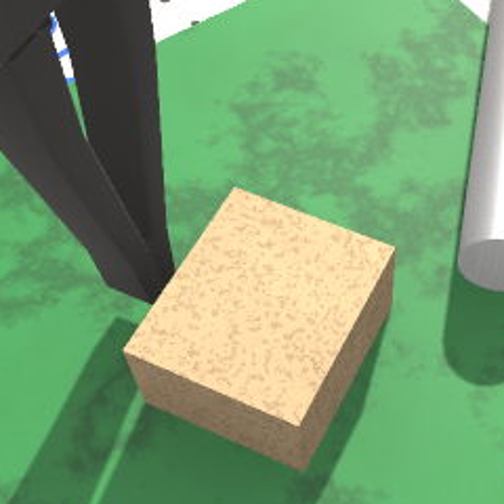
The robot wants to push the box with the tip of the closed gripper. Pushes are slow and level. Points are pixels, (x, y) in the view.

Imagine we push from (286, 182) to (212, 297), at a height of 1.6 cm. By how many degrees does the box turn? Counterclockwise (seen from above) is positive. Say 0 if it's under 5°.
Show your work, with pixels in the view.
In the view, it goes mostly down.
The center of mass is at (268, 325).
The push's line passes left of the center of mass.
Pushing down, left of the center of mass, turns it counterclockwise.
Answer: 27
